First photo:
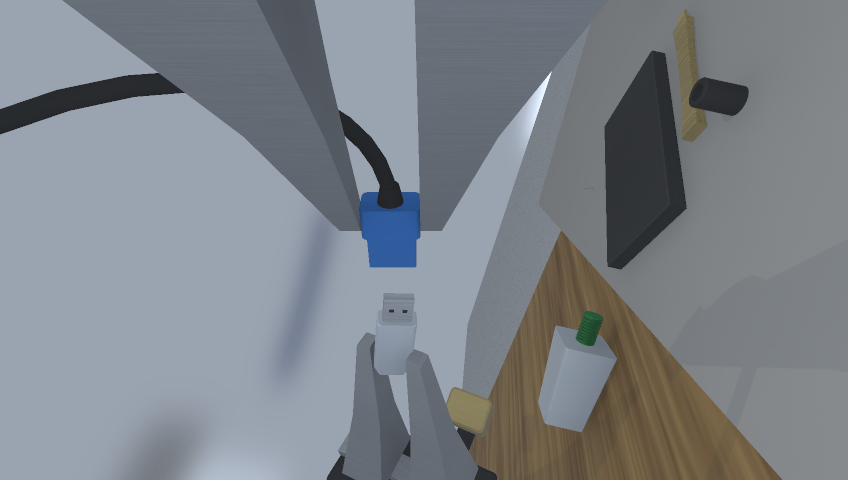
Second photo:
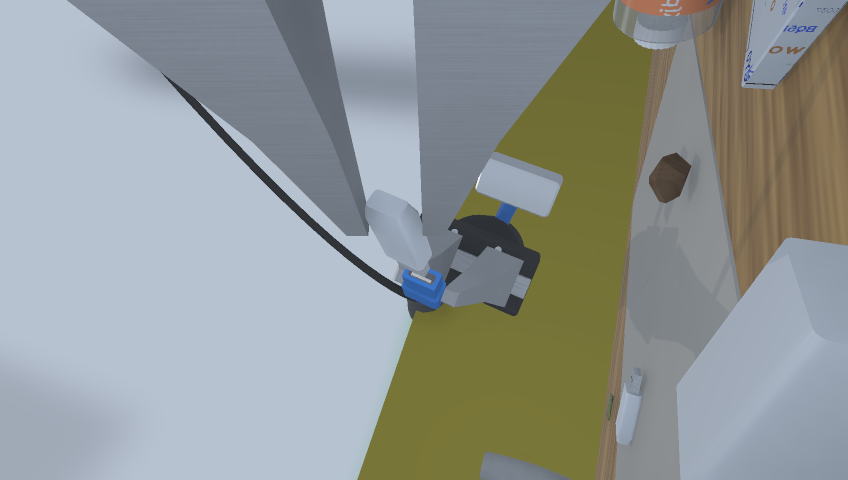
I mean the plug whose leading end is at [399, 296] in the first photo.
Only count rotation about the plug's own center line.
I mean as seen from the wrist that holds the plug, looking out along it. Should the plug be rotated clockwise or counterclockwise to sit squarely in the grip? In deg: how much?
Counterclockwise, 30 deg

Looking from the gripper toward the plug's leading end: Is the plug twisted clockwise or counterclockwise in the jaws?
Clockwise

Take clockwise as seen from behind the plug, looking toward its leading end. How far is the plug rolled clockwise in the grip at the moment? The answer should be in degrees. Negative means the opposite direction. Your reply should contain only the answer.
30

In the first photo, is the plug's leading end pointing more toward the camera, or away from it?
Toward
